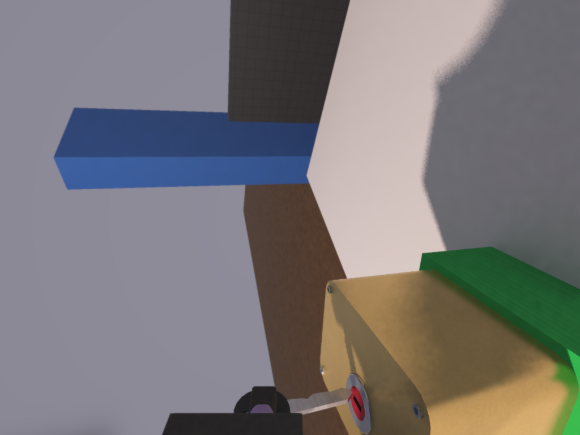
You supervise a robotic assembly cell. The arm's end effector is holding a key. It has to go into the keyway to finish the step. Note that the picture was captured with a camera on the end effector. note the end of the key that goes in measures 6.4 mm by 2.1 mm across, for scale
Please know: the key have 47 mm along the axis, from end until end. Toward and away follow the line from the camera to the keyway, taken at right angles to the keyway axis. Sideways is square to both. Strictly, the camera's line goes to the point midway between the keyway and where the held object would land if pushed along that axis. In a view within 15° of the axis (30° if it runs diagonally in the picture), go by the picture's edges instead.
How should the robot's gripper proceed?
Move the key 3.8 mm toward the bottom of the picture. Then guide it straight in.
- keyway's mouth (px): (357, 403)
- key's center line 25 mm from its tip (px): (291, 407)
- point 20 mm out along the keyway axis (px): (309, 413)
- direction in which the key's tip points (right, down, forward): [0.96, -0.09, 0.25]
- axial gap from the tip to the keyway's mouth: 1.7 mm
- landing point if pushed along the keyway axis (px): (354, 392)
